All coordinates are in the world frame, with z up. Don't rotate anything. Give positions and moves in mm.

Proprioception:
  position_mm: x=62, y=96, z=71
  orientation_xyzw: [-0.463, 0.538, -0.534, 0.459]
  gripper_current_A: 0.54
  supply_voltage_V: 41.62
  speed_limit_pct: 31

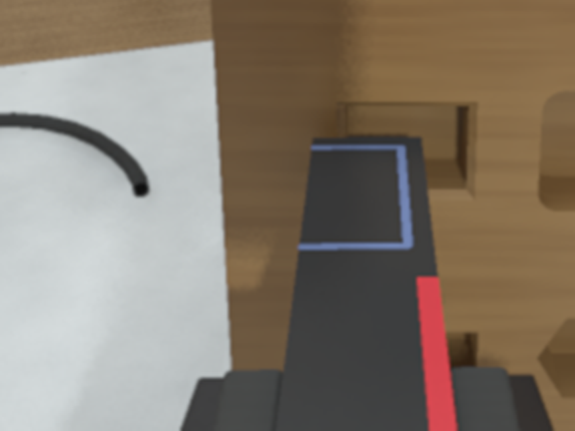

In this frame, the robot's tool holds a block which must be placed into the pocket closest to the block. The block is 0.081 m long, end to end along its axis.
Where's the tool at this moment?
x=62, y=96, z=71

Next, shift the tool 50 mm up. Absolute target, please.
x=62, y=96, z=121
